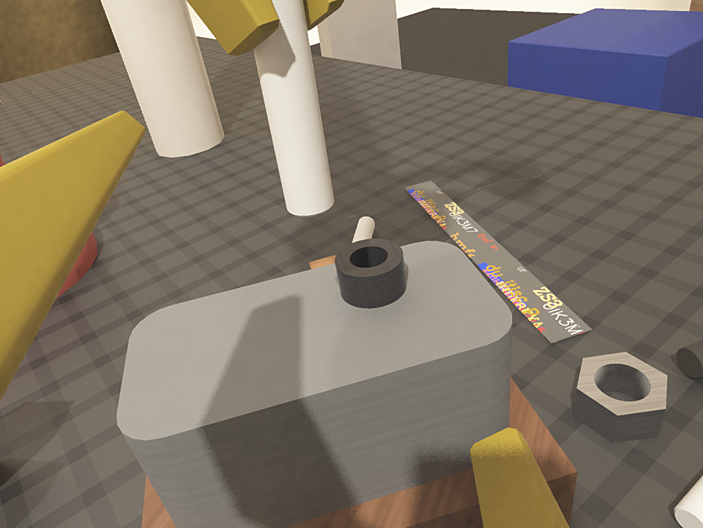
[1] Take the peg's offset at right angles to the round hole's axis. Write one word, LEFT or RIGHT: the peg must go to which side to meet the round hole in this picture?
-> RIGHT

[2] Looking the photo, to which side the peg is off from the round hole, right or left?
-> Left

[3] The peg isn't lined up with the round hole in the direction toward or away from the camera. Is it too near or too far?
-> Too near

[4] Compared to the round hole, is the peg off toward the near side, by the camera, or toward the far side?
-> Toward the near side, 16.9 mm.

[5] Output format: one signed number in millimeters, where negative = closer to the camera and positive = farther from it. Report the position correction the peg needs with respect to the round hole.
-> 16.9
